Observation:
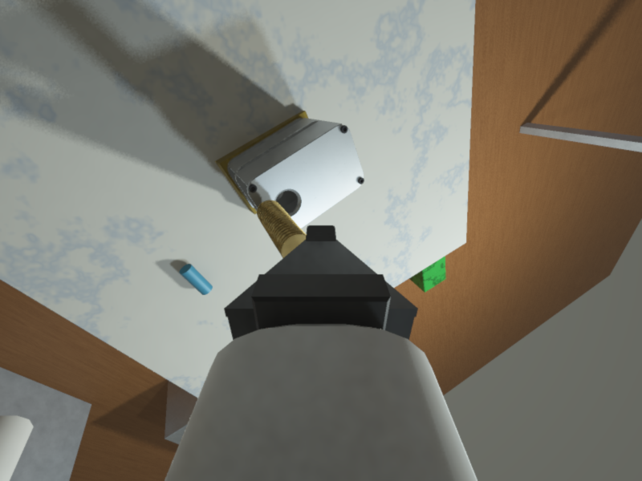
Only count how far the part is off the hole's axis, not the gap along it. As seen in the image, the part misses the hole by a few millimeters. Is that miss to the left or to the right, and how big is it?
To the left, 18.9 mm
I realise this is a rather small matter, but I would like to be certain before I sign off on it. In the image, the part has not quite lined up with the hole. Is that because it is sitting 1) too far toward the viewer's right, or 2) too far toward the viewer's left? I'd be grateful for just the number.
2
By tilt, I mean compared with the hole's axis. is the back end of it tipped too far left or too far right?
left
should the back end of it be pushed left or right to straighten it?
right
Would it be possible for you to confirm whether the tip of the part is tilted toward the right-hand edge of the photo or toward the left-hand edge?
It is tilted toward the right-hand edge.
